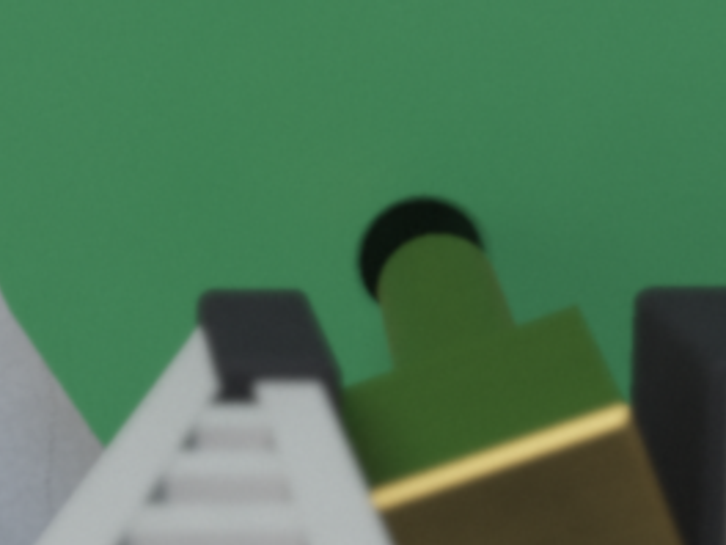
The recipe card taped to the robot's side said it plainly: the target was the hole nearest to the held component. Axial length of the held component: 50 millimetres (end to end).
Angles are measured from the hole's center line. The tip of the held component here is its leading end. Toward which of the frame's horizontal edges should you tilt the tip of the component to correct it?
Toward the bottom edge

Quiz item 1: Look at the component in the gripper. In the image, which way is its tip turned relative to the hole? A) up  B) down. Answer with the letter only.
A

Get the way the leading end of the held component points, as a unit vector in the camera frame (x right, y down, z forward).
[0.08, -0.23, 0.97]

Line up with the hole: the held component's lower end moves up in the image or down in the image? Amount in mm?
0.1 mm up

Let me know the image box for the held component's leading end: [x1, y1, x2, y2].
[378, 234, 498, 347]

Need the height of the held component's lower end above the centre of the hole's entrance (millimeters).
8.4

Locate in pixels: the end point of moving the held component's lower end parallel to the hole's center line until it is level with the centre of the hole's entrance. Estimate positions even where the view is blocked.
(419, 264)

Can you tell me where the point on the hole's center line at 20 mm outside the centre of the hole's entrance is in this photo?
(472, 331)

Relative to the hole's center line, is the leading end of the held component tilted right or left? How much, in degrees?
4.5° right

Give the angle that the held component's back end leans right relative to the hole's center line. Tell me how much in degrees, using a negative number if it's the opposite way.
-4.5

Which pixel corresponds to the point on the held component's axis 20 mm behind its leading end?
(467, 388)

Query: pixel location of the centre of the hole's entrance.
(423, 263)

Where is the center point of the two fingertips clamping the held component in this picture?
(466, 438)

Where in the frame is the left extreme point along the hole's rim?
(360, 263)

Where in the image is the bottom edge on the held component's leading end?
(436, 347)

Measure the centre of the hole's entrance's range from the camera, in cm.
17.2 cm

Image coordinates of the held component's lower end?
(438, 291)

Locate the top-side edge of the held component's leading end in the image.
(440, 234)
